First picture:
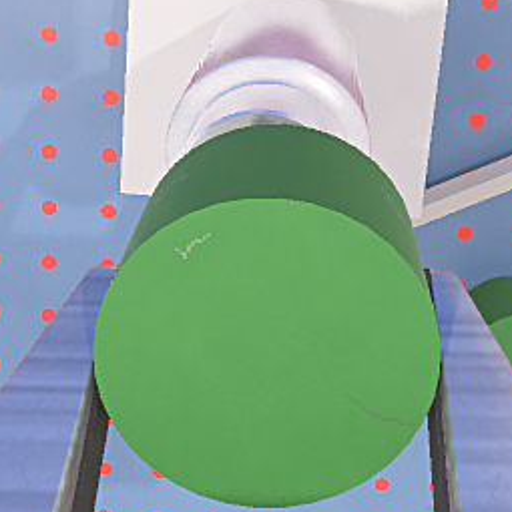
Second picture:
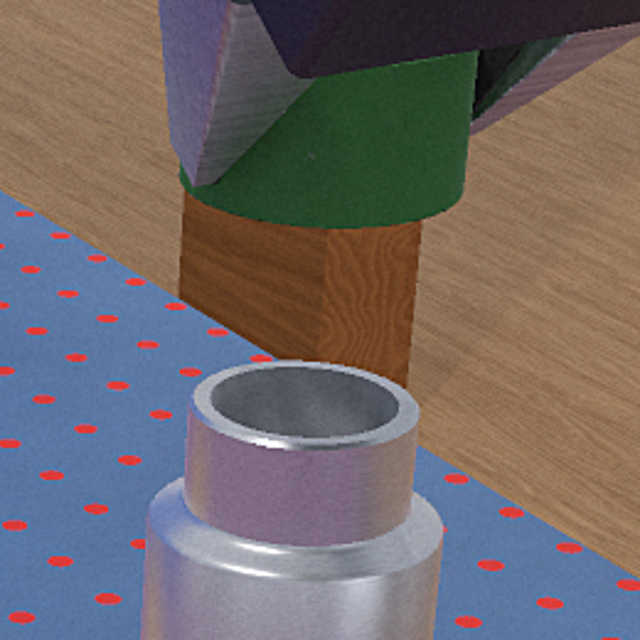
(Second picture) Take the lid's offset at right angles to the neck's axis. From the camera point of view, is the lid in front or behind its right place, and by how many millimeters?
Behind, 7 mm
